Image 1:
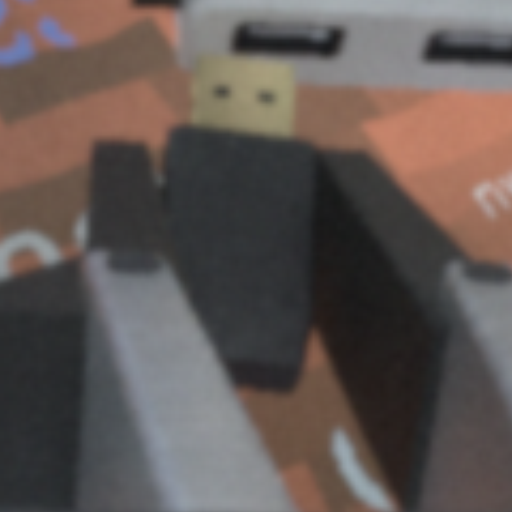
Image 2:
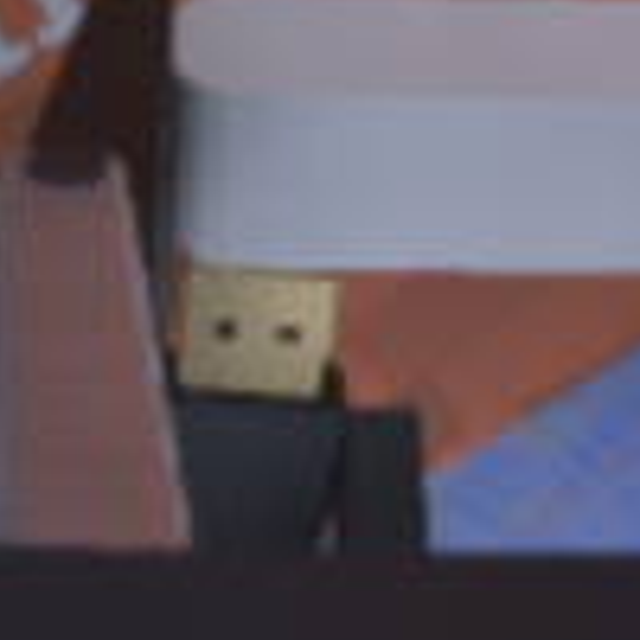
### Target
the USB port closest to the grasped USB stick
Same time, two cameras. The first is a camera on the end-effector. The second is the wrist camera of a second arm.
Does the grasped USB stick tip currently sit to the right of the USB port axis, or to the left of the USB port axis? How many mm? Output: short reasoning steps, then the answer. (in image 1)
Tip at [243, 68], USB port at [288, 40]
Gap along the axis ≈ 3.8 mm
Pushed straight in, it lands at [241, 43]
Its miss has a component of 46.9 px left
Scale that way ≈ 8.07 px/mm
Offset = 46.9 / 8.07 = 5.8 mm
=> left, 5.8 mm
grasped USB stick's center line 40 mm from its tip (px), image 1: [226, 366]
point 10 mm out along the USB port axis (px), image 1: [294, 107]
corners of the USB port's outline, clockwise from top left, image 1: [240, 25], [341, 29], [334, 54], [235, 50]
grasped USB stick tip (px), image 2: [265, 258]
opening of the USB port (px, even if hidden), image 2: [338, 227]
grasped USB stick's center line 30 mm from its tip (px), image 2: [220, 538]
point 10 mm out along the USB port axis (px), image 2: [331, 328]
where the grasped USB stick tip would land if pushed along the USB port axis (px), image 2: [266, 219]
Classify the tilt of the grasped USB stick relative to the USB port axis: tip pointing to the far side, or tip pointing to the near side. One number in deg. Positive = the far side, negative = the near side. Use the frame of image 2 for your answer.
2
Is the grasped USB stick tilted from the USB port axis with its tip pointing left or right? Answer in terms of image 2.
right
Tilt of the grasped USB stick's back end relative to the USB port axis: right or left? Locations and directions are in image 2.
left
